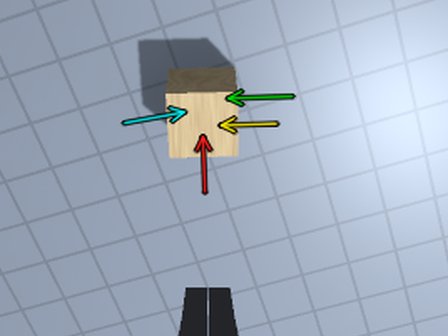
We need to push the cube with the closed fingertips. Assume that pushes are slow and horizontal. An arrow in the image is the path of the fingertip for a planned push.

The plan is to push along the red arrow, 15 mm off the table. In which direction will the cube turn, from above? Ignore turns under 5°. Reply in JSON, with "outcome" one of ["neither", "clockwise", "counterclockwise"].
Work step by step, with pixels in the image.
The push goes from (204, 192) to (203, 136).
In the image, it goes mostly up.
The center of mass is at (202, 111).
The push's line passes through the center of mass.
Pushing up, through the center of mass, slides it with almost no turn.
Answer: {"outcome": "neither"}
